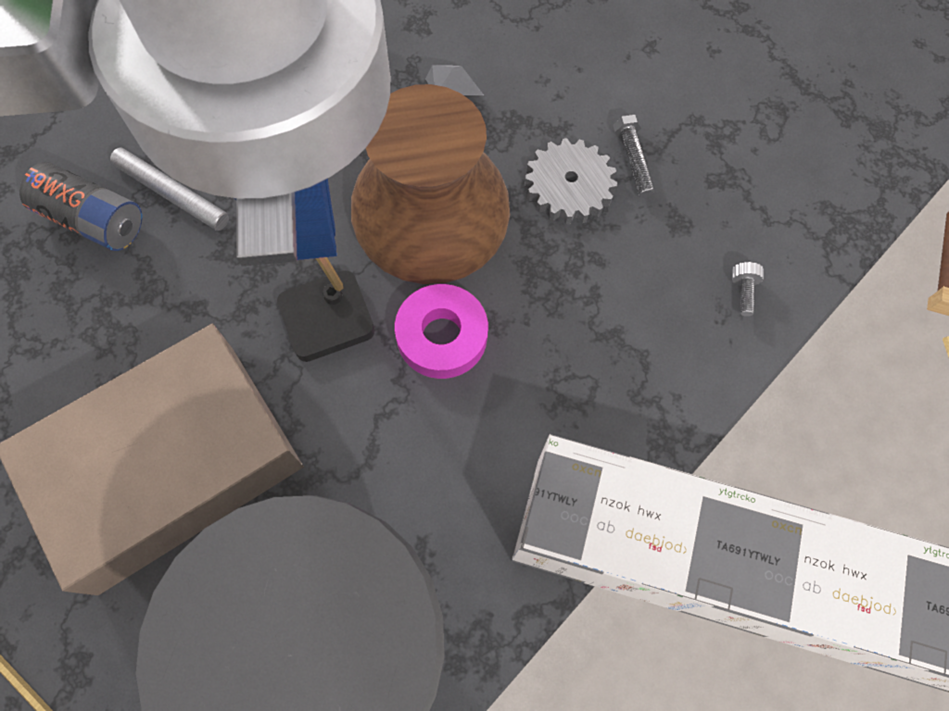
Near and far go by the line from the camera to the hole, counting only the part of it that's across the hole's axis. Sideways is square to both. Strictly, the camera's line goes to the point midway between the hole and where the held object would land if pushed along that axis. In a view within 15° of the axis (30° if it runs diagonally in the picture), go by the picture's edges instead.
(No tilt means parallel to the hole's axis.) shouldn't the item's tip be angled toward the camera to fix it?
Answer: yes

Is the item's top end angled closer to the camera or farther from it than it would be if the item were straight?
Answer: It's angled closer to the camera.

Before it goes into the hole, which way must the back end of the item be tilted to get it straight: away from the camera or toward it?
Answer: The back end must be tilted 4° away from the camera.

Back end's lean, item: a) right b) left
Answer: b

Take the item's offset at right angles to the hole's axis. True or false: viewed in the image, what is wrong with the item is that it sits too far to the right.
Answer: True

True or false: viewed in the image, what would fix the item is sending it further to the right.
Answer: False

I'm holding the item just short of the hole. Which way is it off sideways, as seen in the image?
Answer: Right.
